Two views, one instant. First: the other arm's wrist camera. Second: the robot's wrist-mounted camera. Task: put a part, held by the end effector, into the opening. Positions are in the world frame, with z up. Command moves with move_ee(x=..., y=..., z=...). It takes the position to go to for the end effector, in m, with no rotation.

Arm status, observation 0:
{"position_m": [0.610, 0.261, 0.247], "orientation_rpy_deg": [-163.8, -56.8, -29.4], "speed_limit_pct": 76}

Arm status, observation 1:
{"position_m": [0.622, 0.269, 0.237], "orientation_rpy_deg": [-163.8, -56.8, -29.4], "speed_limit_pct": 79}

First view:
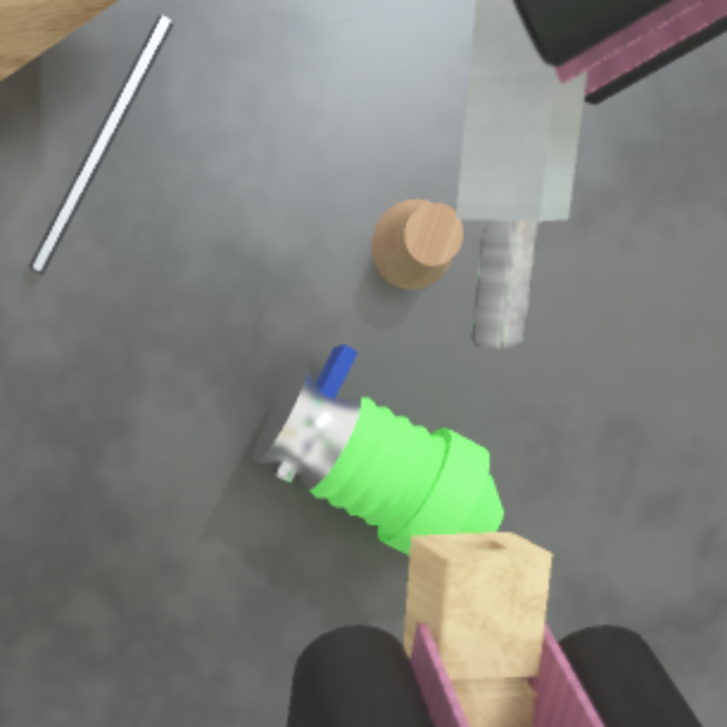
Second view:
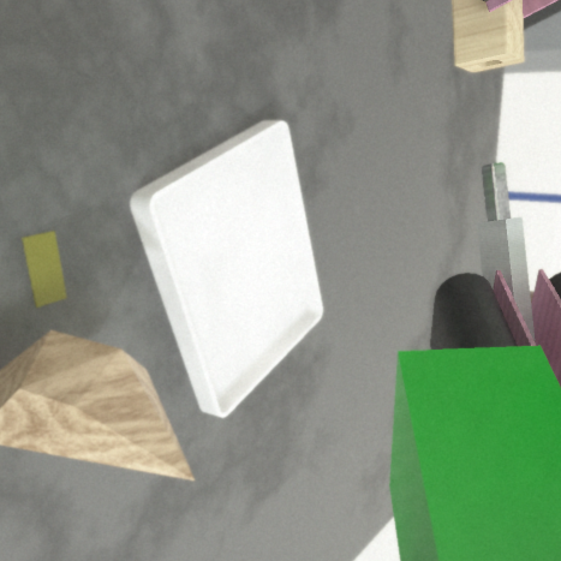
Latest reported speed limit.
79%
